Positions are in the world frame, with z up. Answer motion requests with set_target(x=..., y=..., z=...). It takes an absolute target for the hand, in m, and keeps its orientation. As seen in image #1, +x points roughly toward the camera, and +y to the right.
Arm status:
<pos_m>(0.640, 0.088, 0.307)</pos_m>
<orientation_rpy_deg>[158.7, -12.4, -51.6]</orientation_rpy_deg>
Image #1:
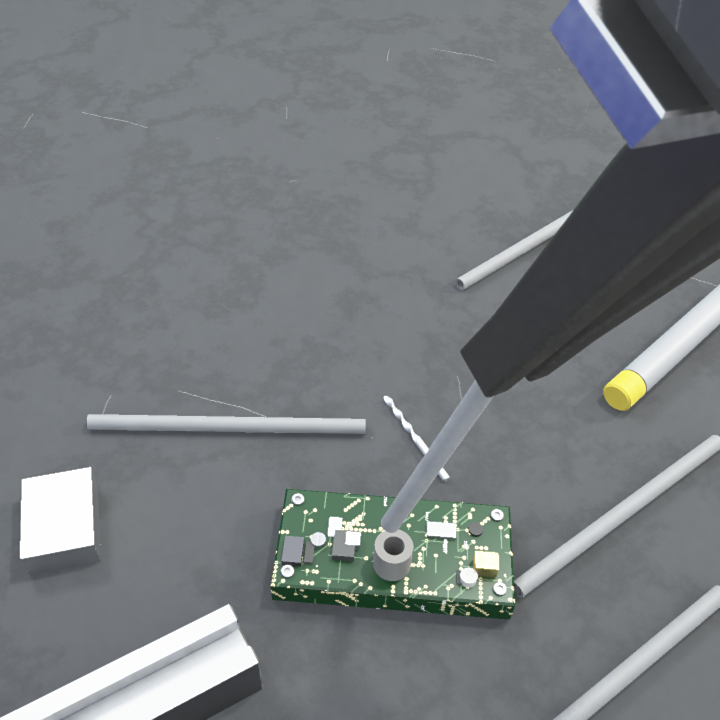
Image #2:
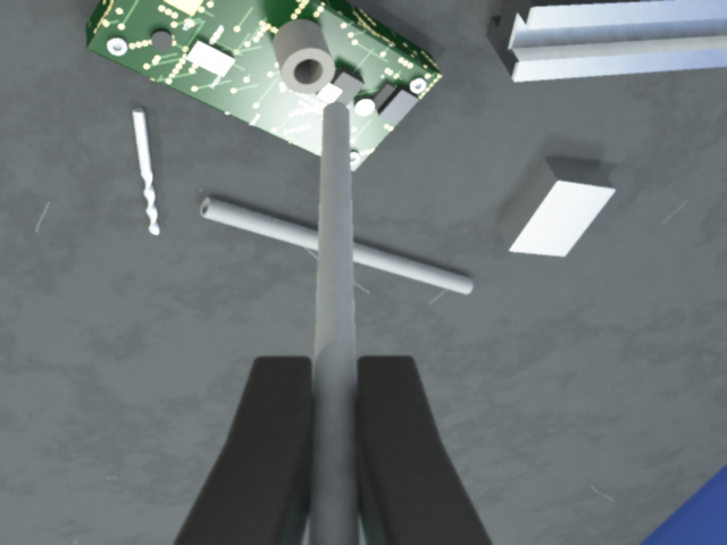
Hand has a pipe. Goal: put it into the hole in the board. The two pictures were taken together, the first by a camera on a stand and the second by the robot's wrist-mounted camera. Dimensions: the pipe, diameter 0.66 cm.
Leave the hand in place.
set_target(x=0.640, y=0.088, z=0.307)

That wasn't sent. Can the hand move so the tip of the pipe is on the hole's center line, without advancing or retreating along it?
set_target(x=0.638, y=0.090, z=0.307)
